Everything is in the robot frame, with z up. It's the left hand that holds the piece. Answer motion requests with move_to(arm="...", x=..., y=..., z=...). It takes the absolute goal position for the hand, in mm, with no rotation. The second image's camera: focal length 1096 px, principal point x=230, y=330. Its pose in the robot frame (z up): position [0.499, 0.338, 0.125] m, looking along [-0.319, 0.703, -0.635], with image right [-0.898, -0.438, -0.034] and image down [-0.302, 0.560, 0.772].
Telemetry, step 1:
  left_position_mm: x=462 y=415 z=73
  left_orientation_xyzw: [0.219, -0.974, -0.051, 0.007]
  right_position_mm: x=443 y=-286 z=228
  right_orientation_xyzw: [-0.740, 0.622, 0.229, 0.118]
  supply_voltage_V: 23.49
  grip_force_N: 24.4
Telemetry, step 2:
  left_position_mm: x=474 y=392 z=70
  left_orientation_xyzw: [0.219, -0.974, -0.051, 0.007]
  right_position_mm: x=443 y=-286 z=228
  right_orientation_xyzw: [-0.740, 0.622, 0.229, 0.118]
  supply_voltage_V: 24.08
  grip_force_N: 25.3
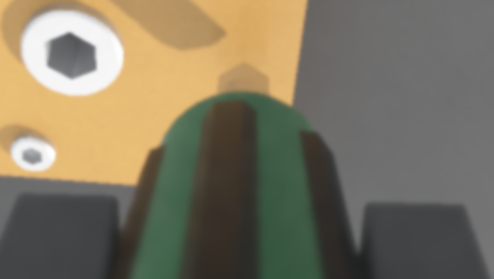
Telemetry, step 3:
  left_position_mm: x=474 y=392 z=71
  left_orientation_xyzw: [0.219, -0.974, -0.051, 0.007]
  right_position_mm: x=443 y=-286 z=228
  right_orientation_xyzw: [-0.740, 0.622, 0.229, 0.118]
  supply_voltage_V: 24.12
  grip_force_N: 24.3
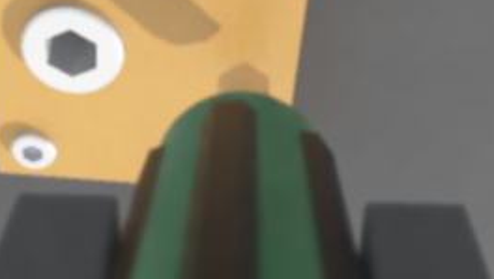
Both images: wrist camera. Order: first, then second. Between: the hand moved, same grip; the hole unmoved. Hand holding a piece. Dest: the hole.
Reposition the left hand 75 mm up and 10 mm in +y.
move_to(arm="left", x=474, y=402, z=146)
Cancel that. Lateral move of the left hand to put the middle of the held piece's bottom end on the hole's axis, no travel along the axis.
move_to(arm="left", x=494, y=399, z=71)
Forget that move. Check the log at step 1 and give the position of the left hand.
x=462 y=415 z=73
